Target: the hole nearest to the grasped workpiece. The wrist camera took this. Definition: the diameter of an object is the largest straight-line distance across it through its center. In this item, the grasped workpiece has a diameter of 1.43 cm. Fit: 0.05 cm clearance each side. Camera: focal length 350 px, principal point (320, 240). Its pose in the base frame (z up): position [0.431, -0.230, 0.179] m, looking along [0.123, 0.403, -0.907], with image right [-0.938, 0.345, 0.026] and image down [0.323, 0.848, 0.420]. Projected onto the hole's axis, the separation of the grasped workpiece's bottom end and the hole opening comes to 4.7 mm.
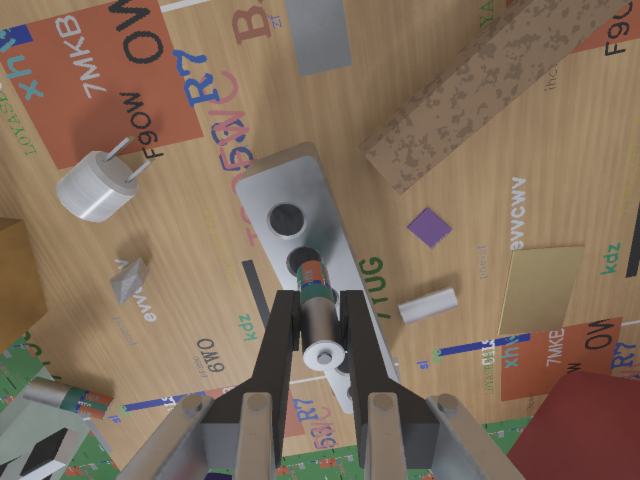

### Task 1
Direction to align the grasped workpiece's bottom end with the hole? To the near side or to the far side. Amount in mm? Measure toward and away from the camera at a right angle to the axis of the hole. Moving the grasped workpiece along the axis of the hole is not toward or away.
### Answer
2.8 mm to the near side
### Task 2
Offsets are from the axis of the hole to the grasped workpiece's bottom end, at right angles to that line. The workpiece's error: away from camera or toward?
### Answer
Away from the camera.
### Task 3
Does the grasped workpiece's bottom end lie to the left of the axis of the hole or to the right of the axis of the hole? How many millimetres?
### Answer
3.3 mm right
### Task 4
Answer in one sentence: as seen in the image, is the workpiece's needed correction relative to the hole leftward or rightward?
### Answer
Its needed correction is leftward.
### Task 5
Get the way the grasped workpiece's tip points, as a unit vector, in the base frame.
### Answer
[0.05, -0.08, -1.00]
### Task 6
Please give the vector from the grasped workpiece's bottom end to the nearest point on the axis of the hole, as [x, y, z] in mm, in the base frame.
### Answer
[2.0, -3.8, 0.0]
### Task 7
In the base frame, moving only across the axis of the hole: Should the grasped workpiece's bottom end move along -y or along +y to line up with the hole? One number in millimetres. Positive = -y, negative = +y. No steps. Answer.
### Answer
3.8
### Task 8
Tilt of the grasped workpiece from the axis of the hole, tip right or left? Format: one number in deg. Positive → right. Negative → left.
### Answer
-4.3
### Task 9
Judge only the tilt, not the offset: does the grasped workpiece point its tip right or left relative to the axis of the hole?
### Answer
Left
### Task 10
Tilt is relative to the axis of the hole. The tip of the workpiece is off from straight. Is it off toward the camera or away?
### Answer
toward
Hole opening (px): (305, 263)
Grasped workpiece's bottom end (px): (312, 273)
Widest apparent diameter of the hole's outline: 33 px
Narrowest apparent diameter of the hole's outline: 29 px
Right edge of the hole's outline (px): (321, 263)
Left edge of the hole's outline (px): (288, 262)
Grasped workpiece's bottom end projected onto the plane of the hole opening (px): (312, 268)
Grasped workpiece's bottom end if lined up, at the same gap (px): (305, 268)
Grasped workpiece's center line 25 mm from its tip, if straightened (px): (312, 305)
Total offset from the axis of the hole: 4.3 mm
